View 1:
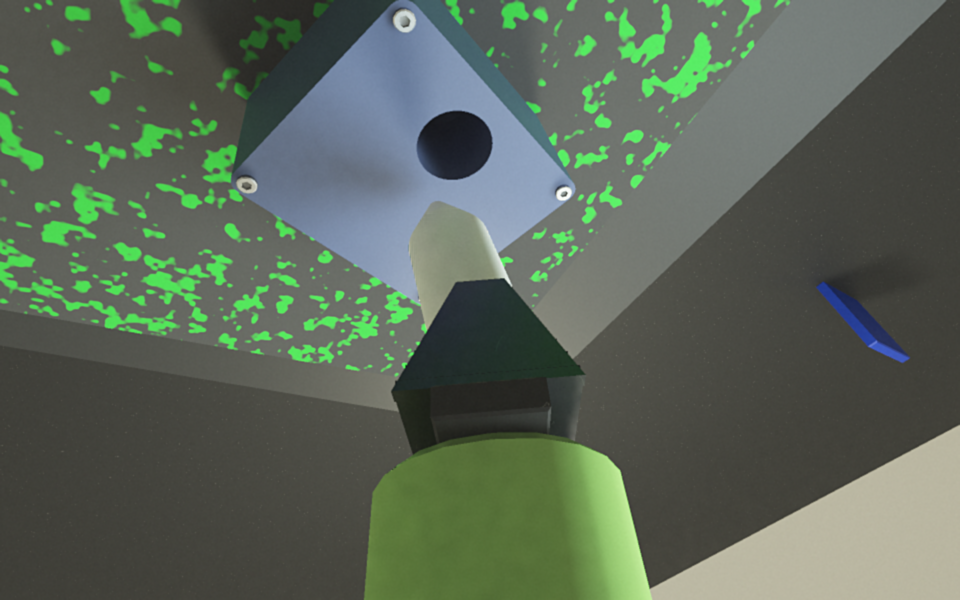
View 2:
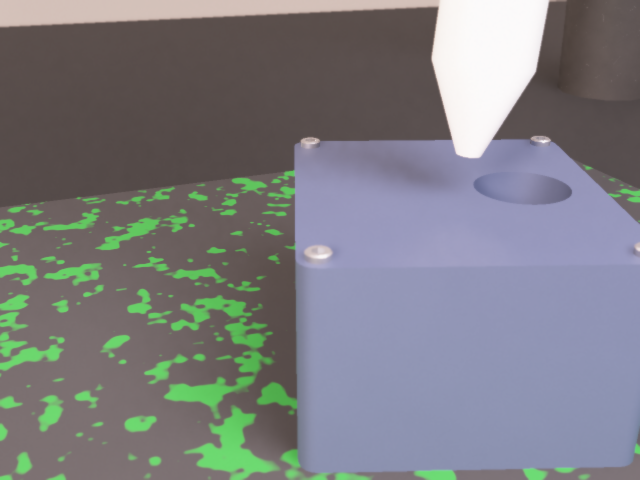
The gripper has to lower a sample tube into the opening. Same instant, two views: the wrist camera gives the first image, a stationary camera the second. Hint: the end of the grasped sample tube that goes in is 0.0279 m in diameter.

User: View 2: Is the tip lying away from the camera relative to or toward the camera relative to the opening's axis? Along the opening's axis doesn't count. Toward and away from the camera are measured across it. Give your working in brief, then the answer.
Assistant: View 2: tip at (468, 154), opening at (522, 187)
View 1: tip at (437, 209), opening at (455, 147)
Let g be the gap along the axis, d the offset away from view 2's camera, and s the offset to the right in view 2
s ≈ -16.0 mm
In view 2 it looks 7.9 mm out along the axis: 0.94 g + 0.33 d + 0.01 s = 7.9
In view 1 it looks 19.4 mm out along the axis: 0.52 g - 0.84 d - 0.17 s = 19.4
Solving: g = 12.8 mm, d = -12.0 mm
=> toward
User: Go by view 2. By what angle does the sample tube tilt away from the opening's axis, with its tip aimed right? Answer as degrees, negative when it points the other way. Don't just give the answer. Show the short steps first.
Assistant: Tip at (468, 154)
30 mm back along its center line: (486, 46)
If it were straight, that would be at (476, 46)
The difference has a component of 8.9 px right
At about 3.8 px/mm, that's 8.9 / 3.8 = 2.3 mm
Its tail end leans asin(2.3 / 30) = 4° that way, so its tip points left
=> -4
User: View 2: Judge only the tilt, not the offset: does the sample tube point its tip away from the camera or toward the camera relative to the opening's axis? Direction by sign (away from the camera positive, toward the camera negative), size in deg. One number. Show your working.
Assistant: Tip at (468, 154)
30 mm back along its center line: (486, 46)
If it were straight, that would be at (476, 46)
The difference has a component of 1.8 px away from the camera
At about 0.67 px/mm, that's 1.8 / 0.67 = 2.7 mm
Its tail end leans asin(2.7 / 30) = 5° that way, so its tip points toward the camera
=> -5
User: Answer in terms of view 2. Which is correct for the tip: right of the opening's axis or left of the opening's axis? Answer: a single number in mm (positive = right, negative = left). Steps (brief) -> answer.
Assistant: Tip at (468, 154), opening at (522, 187)
Gap along the axis ≈ 12.7 mm
Pushed straight in, it lands at (465, 196)
Its miss has a component of 55.8 px left
Scale that way ≈ 3.5 px/mm
Offset = 55.8 / 3.5 = 15.9 mm
=> -15.9
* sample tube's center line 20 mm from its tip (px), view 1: (446, 237)
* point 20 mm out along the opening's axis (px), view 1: (464, 177)
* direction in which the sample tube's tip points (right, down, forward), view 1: [-0.24, -0.63, 0.74]
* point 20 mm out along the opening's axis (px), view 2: (529, 121)
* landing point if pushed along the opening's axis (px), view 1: (432, 189)
